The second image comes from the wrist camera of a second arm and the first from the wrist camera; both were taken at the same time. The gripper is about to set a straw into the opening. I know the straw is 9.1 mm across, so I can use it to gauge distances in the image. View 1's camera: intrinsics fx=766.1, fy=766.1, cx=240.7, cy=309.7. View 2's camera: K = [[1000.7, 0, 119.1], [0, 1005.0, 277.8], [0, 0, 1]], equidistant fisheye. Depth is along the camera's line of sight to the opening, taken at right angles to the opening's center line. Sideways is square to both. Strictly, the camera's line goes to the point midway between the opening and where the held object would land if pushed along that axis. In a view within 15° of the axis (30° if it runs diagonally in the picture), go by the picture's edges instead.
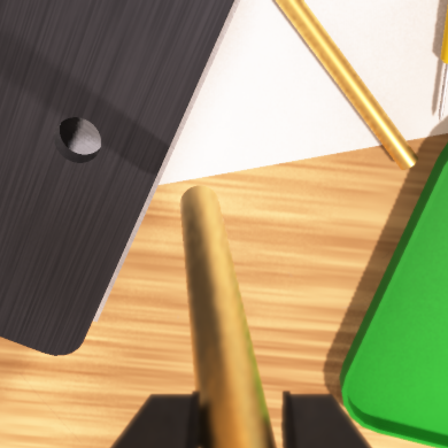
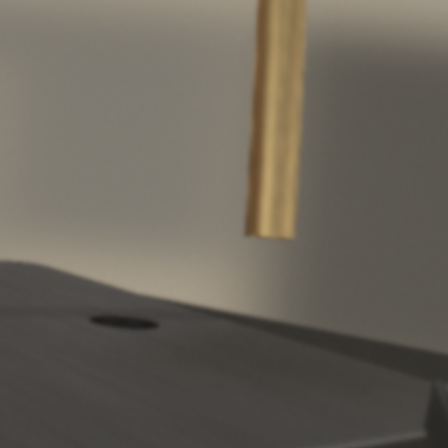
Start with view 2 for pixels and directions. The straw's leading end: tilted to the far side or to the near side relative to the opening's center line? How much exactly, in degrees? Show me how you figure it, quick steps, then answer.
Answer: If it were straight, the straw would be seen about 86° from end-on
It's seen about 93° from end-on
Its back end leans 93 - 86 = 7° to the far side, so its leading end points to the near side
So: near side, 7°

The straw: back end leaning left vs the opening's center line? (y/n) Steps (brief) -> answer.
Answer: Leading end at (269, 237)
30 mm back along its center line: (278, 69)
If it were straight, that would be at (285, 66)
The difference has a component of 5.0 px left
At about 5.64 px/mm, that's 5.0 / 5.64 = 0.9 mm
Its back end leans asin(0.9 / 30) = 2° that way, so its leading end points right
So: yes

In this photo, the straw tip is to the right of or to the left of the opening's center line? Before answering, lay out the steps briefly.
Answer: Leading end at (269, 237), opening at (124, 322)
Gap along the axis ≈ 13.7 mm
Pushed straight in, it lands at (261, 314)
Its miss has a component of 135.3 px right
Scale that way ≈ 6.0 px/mm
Offset = 135.3 / 6.0 = 22.6 mm
So: right

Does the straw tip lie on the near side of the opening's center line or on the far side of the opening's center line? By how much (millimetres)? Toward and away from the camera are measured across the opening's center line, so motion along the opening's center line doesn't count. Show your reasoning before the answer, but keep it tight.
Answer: View 2: leading end at (269, 237), opening at (124, 322)
View 1: leading end at (199, 204), opening at (77, 140)
Let g be the gap along the axis, d the offset away from view 2's camera, and s the offset to the right in view 2
s ≈ 22.6 mm
In view 2 it looks 17.0 mm out along the axis: 0.98 g + 0.17 d - 0.01 s = 17.0
In view 1 it looks -2.2 mm out along the axis: 0.36 g - 0.81 d + 0.46 s = -2.2
Solving: g = 13.8 mm, d = 21.7 mm
So: far side, 21.7 mm
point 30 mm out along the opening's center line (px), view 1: (50, 186)
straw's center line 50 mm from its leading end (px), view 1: (213, 294)
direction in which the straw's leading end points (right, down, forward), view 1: [-0.10, -0.43, 0.90]
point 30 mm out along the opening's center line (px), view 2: (141, 129)
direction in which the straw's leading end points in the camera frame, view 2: [-0.07, 1.00, 0.01]
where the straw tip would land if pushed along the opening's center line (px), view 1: (202, 183)
